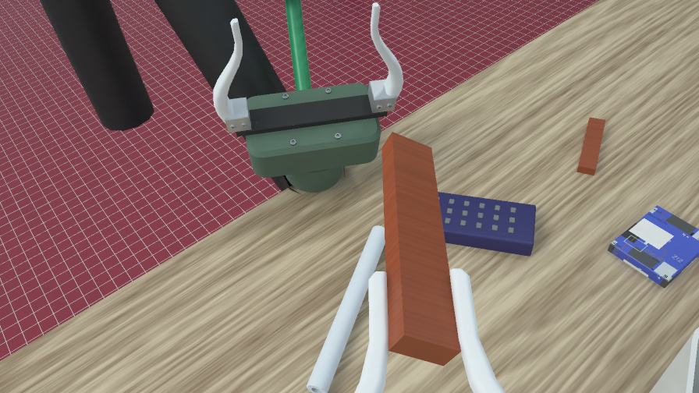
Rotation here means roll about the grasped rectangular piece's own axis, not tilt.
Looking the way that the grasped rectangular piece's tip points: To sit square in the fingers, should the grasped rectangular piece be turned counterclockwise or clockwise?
counterclockwise

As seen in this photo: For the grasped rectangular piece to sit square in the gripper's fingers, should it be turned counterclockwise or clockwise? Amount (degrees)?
counterclockwise, 30°

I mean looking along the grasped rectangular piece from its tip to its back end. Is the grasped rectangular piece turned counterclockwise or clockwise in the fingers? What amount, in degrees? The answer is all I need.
counterclockwise, 30°
